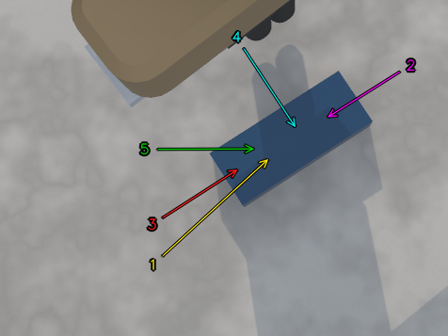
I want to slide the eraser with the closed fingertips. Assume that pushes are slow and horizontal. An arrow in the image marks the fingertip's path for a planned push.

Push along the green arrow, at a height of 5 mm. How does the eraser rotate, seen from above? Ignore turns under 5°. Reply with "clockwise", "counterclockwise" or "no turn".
counterclockwise
